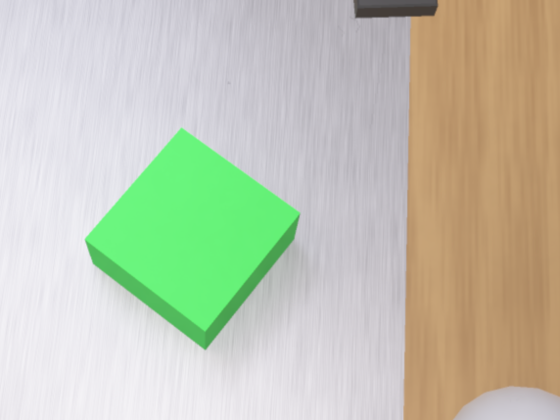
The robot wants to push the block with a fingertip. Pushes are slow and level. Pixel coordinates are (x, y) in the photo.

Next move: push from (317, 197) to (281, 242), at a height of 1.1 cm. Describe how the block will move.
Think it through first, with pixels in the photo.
In the photo, it goes mostly down.
The center of mass is at (193, 239).
The push's line passes right of the center of mass.
Pushing down, right of the center of mass, turns it clockwise.
Answer: It slides, and turns clockwise by about 25° (seen from above).
